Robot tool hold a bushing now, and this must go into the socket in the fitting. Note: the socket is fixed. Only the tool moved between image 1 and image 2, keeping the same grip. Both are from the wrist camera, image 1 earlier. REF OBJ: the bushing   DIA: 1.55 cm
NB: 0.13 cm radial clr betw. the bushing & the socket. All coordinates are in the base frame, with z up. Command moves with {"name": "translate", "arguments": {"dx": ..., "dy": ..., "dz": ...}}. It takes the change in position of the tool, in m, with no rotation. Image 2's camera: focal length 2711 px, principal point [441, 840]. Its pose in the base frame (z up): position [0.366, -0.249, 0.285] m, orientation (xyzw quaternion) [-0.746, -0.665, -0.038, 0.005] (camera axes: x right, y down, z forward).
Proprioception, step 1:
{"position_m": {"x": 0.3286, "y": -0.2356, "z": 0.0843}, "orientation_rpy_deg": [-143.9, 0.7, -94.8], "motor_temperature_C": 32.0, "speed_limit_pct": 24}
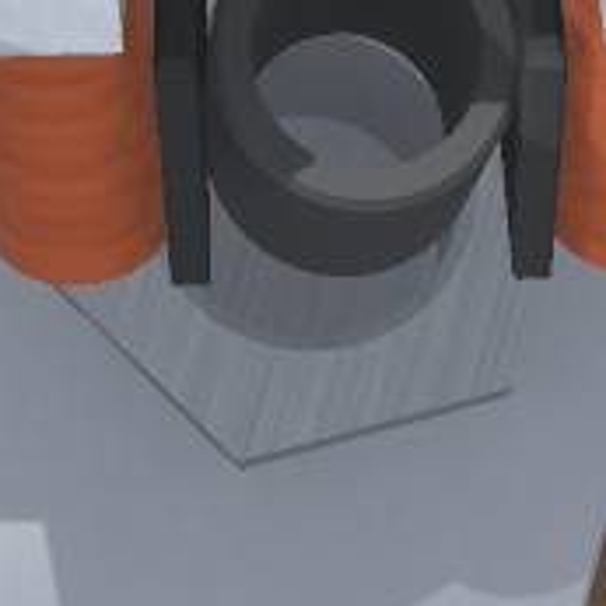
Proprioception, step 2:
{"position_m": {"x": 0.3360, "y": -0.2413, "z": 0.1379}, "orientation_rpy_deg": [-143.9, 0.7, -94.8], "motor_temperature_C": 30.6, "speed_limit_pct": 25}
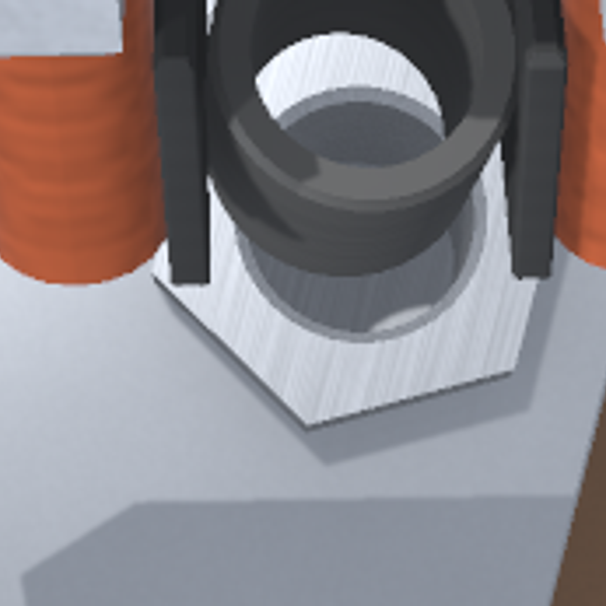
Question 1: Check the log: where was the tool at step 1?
{"x": 0.3286, "y": -0.2356, "z": 0.0843}

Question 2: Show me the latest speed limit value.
25%

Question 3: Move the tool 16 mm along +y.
{"name": "translate", "arguments": {"dx": 0.0000, "dy": 0.0160, "dz": 0.0000}}
